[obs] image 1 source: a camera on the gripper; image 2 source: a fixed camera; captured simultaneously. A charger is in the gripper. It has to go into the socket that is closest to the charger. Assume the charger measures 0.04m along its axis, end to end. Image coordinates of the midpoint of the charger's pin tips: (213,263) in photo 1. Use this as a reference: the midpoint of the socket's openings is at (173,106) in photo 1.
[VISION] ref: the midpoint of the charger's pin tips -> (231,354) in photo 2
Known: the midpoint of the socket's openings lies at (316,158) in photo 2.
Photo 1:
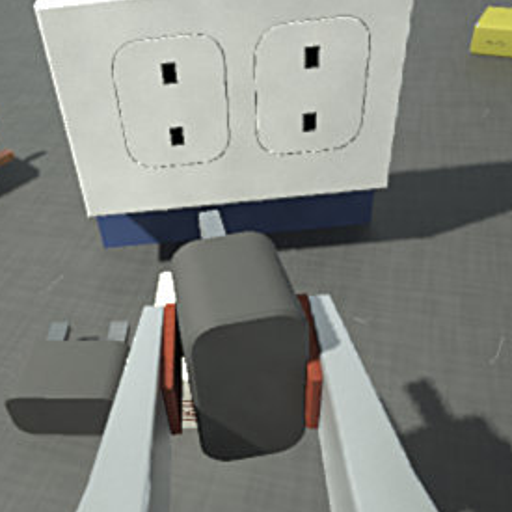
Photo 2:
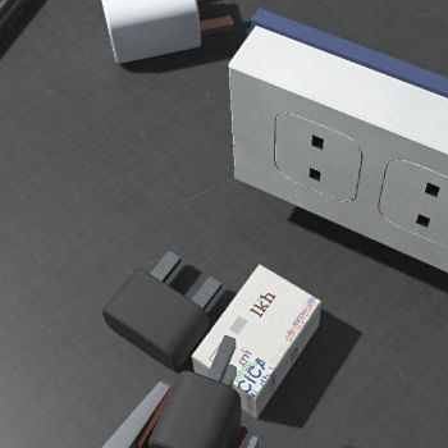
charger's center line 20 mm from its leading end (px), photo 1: (229,320)
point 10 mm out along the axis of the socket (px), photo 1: (173,120)
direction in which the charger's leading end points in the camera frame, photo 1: [-0.13, -0.64, 0.76]
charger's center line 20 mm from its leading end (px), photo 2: (207,409)
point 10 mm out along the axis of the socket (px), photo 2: (304,178)
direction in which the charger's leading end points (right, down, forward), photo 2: [0.37, -0.74, 0.56]
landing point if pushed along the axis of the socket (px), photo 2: (337,166)
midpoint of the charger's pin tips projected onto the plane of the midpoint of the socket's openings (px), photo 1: (200,101)
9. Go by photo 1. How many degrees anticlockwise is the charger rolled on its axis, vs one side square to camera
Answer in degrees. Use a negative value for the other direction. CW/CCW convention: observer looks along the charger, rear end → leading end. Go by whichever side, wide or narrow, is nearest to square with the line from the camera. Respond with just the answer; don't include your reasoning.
-9
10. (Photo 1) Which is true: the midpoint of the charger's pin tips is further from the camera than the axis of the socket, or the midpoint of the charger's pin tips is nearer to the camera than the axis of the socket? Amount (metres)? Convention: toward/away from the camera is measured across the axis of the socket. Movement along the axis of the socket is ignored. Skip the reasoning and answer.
nearer, 0.001 m
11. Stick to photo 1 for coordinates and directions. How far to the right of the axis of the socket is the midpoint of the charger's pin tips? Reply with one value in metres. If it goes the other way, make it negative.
0.009
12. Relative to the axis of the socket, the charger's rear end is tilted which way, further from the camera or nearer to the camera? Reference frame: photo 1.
nearer
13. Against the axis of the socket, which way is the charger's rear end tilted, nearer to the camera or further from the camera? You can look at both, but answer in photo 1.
nearer
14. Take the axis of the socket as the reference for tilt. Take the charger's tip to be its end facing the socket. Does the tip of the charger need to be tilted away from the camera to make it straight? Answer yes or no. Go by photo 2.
no
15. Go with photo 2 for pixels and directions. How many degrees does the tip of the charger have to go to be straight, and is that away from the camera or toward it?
4°, toward the camera
